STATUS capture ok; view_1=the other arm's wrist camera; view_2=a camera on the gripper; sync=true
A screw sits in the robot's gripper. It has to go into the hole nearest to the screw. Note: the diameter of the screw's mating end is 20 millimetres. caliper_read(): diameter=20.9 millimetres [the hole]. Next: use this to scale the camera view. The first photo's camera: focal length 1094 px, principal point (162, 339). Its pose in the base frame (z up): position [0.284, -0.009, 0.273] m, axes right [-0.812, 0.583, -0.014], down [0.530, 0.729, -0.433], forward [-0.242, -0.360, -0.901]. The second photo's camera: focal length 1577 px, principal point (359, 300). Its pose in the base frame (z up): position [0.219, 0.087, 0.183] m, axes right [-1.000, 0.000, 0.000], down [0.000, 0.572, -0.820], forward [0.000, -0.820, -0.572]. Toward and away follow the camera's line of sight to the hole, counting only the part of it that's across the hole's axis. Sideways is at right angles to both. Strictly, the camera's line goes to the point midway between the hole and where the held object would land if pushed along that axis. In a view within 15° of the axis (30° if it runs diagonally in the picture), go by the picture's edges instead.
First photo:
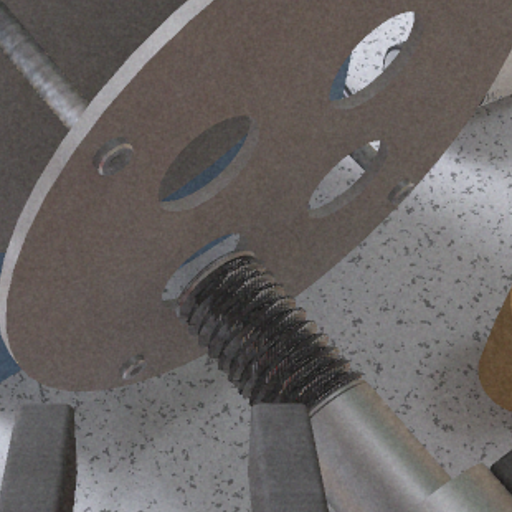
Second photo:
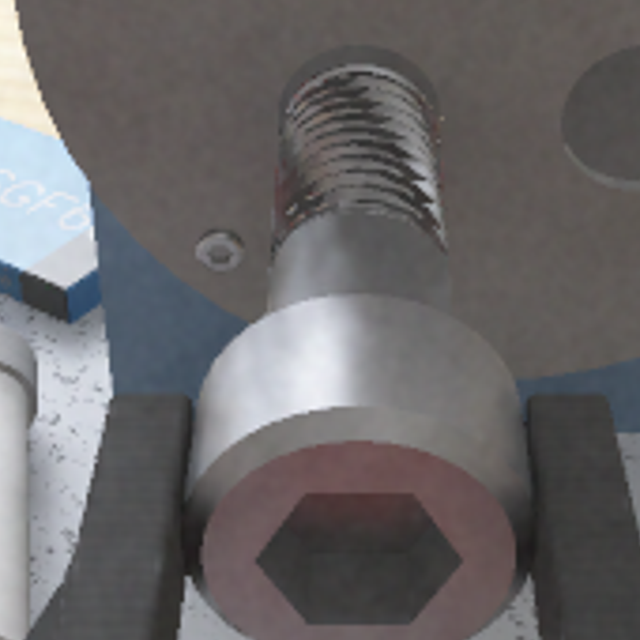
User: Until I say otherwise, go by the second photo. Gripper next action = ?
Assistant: It's lined up and straight, so slide it straight in.
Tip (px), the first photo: (213, 282)
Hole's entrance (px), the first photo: (204, 272)
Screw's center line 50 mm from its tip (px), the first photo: (383, 483)
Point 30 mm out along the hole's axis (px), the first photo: (302, 387)
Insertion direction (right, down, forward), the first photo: [-0.58, -0.73, 0.36]
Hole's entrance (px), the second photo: (359, 119)
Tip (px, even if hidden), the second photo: (359, 130)
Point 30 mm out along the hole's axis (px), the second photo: (359, 248)
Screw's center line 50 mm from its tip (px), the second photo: (359, 374)
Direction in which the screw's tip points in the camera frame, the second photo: [0.00, -0.57, 0.82]
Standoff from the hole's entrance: 3 mm
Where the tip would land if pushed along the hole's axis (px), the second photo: (359, 119)
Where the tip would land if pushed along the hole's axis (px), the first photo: (205, 272)
